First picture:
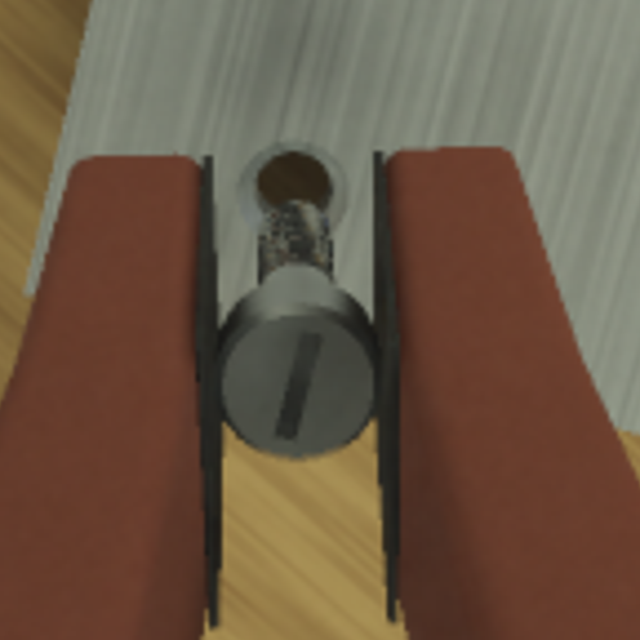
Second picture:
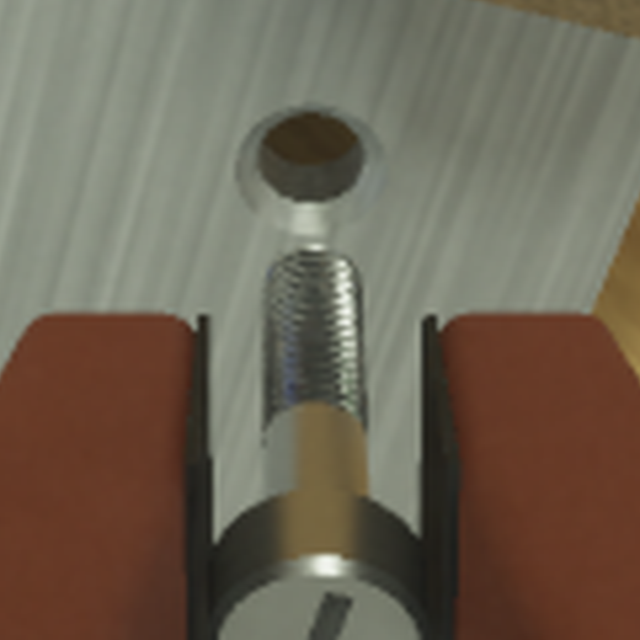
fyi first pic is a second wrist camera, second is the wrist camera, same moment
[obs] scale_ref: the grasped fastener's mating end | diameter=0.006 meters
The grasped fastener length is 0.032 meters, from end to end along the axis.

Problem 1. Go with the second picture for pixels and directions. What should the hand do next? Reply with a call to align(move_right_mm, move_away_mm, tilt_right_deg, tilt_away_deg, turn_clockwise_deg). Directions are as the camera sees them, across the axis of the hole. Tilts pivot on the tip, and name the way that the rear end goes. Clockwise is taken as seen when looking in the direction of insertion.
align(0.0, -0.3, 0, 0, 0)
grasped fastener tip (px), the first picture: (294, 234)
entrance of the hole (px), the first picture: (293, 194)
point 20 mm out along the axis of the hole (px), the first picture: (295, 271)
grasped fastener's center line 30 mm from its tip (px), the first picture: (298, 372)
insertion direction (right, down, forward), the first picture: [-0.03, -0.22, 0.98]
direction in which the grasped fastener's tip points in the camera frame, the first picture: [-0.03, -0.22, 0.98]
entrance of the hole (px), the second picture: (311, 170)
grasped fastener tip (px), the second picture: (312, 282)
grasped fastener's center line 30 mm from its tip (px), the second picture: (318, 618)
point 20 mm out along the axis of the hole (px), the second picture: (314, 359)
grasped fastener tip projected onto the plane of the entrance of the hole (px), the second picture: (311, 175)
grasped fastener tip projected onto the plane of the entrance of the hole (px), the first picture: (293, 190)
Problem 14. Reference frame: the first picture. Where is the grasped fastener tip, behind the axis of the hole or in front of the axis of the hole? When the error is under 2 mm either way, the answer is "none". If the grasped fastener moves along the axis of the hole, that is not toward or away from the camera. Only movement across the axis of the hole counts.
none
